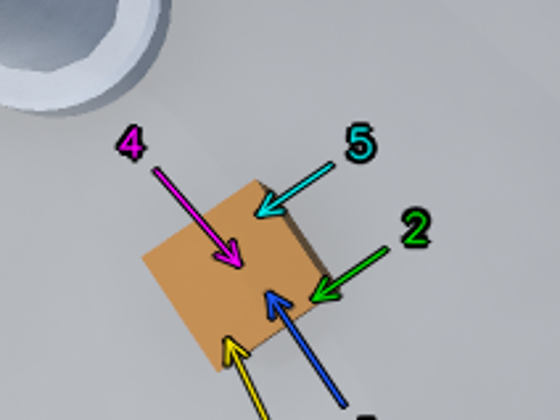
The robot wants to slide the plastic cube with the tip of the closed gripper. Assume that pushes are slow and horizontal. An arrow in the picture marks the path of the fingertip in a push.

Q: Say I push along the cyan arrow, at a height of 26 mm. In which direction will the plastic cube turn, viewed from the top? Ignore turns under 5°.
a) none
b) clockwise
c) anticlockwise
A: c
